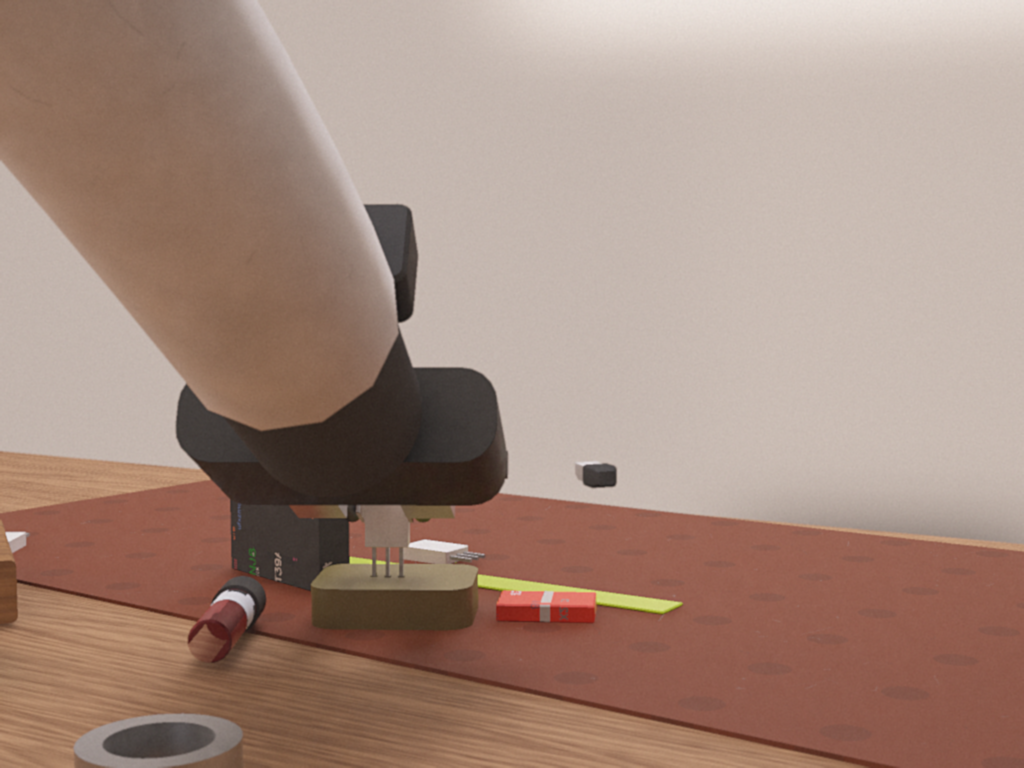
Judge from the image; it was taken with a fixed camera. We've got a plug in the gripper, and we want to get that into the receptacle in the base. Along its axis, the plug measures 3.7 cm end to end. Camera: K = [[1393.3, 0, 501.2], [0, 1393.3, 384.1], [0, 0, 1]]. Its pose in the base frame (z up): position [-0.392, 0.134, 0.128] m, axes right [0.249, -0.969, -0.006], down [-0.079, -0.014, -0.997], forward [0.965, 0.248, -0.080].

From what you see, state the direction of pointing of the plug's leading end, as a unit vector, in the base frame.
[0.00, 0.01, -1.00]
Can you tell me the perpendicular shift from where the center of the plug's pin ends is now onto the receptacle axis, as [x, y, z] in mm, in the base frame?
[-0.1, 0.1, 0.0]
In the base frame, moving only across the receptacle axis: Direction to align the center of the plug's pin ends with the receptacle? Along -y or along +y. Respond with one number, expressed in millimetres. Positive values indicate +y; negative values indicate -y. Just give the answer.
0
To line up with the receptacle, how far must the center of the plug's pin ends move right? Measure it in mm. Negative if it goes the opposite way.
0
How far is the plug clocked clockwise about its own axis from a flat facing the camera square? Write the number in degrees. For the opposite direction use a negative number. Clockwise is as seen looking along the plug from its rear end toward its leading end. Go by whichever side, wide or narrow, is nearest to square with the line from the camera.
+8
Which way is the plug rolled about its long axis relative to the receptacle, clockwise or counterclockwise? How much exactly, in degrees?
0°
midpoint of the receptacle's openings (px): (387, 576)
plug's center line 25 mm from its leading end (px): (387, 510)
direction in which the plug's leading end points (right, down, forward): [0.00, 1.00, 0.08]
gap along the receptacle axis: 0 mm
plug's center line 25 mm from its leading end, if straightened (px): (387, 510)
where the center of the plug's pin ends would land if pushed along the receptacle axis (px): (387, 576)
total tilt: 0°
